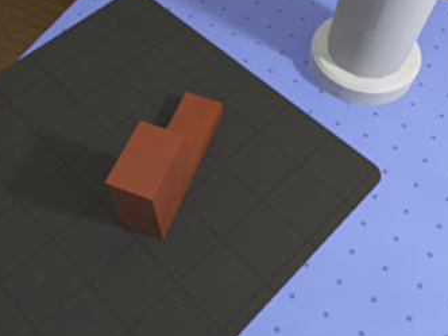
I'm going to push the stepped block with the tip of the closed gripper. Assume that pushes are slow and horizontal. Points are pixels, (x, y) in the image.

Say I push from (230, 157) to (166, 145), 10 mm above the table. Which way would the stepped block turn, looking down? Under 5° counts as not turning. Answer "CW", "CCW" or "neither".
CCW
